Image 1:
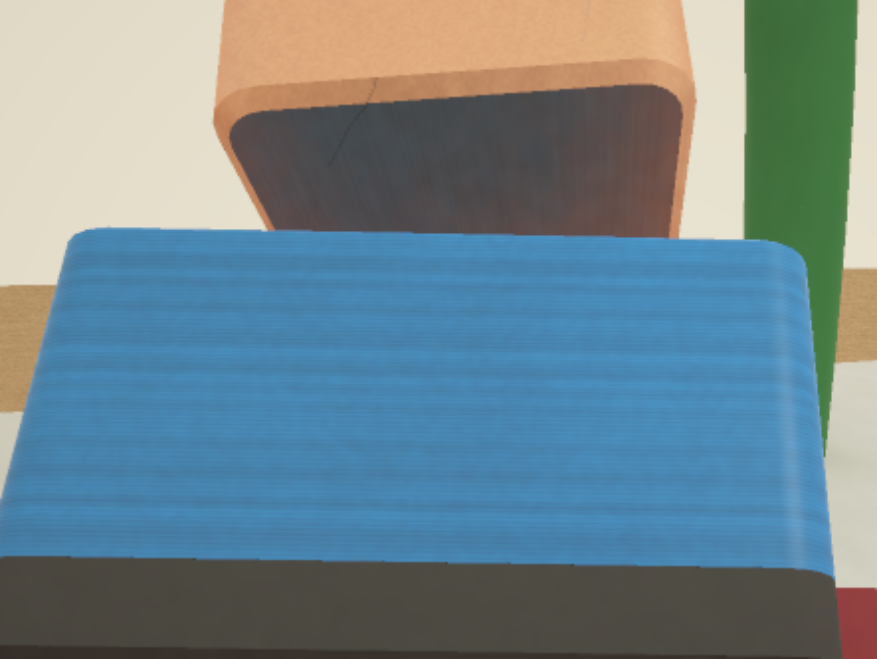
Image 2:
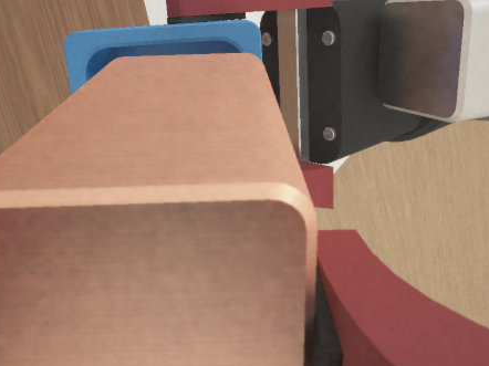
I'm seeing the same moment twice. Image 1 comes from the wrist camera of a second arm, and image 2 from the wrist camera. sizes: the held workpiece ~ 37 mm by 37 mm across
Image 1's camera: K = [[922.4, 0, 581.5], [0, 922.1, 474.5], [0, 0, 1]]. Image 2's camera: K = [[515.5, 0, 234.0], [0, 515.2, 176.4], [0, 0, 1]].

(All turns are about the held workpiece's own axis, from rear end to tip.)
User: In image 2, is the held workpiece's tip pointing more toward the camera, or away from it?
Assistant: away
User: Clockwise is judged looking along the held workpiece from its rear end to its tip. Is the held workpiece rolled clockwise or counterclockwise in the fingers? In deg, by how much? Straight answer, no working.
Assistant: counterclockwise, 2°
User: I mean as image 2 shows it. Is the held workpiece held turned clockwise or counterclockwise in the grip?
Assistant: counterclockwise
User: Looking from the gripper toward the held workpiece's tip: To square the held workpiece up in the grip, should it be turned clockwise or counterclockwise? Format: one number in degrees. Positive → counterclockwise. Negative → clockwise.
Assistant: -2
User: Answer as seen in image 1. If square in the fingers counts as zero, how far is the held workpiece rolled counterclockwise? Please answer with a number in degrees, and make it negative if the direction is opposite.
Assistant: -2
